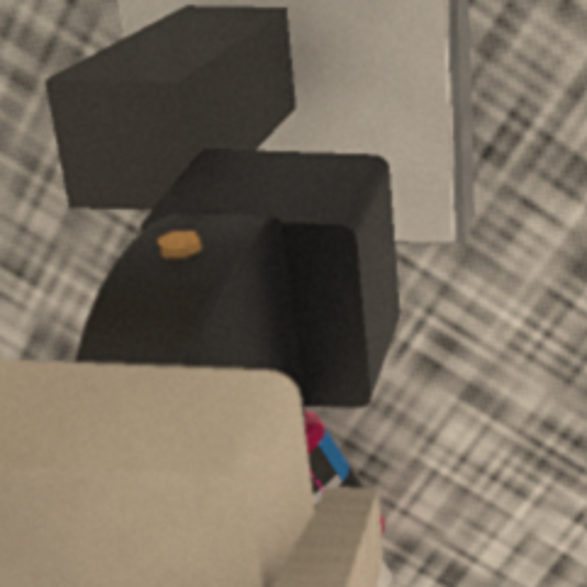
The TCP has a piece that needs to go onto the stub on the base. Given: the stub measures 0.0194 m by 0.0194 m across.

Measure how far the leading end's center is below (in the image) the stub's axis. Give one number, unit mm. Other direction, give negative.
13.4
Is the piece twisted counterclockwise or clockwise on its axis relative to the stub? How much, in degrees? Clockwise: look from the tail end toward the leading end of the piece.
Clockwise, 1°
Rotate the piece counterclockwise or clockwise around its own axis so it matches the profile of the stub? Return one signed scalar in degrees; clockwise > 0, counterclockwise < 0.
-1
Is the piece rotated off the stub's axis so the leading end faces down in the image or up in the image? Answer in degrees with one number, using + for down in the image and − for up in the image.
-6
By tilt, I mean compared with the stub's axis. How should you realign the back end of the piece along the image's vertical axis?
Tilt it up
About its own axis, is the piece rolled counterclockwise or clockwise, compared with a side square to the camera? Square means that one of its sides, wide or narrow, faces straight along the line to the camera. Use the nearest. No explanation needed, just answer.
Counterclockwise
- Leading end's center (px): (302, 239)
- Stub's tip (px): (121, 147)
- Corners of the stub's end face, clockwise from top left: (44, 79), (177, 82), (195, 211), (68, 208)
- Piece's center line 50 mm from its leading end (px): (199, 427)
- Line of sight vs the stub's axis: 27°
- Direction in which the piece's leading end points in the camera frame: [0.05, -0.54, 0.84]
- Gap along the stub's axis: 1.6 mm
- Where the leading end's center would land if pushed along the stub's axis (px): (305, 235)
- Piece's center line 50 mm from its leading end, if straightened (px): (196, 390)
